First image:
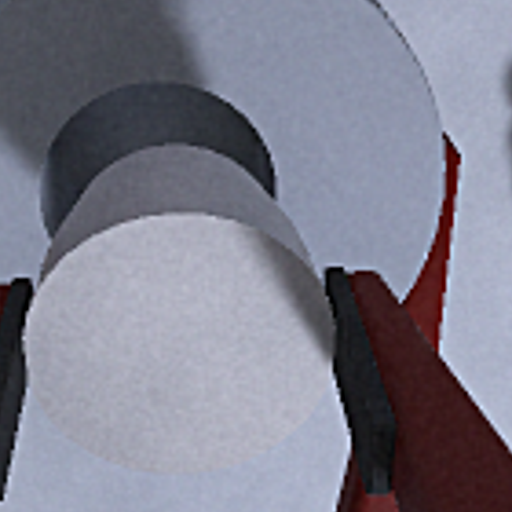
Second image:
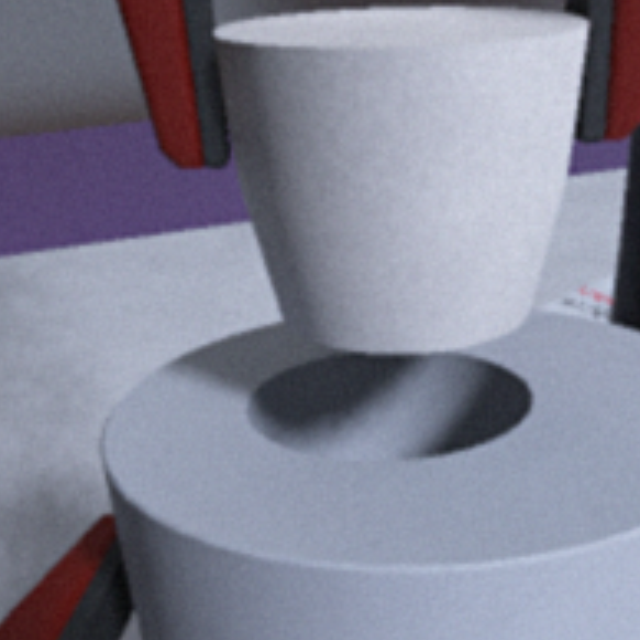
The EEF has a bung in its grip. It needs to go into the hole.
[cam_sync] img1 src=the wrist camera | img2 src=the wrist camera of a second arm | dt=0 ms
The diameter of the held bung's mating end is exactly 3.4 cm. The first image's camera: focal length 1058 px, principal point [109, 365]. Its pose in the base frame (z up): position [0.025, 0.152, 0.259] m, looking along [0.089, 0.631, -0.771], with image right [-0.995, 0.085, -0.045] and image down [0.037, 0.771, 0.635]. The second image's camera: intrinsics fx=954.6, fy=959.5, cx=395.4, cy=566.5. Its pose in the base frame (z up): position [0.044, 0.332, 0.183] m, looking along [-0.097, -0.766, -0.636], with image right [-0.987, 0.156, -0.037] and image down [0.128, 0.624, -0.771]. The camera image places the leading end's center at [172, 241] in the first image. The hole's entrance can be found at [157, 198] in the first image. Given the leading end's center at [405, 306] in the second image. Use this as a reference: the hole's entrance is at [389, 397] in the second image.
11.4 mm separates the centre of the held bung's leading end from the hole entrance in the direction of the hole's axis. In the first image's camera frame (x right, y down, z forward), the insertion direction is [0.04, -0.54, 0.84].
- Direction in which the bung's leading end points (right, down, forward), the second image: [0.02, 0.82, 0.57]

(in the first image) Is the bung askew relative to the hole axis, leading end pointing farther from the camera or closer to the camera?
Closer

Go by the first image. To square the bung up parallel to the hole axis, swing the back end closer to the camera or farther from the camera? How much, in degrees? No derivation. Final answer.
Closer, 2°
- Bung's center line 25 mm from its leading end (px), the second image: [400, 55]
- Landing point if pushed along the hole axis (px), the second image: [408, 401]
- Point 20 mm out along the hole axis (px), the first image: [157, 260]

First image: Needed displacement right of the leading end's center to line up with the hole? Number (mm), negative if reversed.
-2

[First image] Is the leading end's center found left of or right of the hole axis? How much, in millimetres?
Right, 2 mm

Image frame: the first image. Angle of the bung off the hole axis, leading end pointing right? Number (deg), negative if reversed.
0
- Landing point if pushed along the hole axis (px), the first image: [171, 207]
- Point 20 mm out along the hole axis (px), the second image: [382, 225]

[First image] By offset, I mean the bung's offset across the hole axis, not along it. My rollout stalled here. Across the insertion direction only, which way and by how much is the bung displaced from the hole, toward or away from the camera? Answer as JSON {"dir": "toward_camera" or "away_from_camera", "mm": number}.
{"dir": "away_from_camera", "mm": 1}

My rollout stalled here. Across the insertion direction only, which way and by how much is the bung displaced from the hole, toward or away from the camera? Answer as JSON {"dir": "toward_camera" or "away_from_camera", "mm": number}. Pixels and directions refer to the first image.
{"dir": "away_from_camera", "mm": 1}

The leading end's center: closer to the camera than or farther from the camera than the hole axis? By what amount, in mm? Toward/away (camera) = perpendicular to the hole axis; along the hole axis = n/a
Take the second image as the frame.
Closer, 1 mm

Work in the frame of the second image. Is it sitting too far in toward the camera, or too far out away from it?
Too far in toward the camera
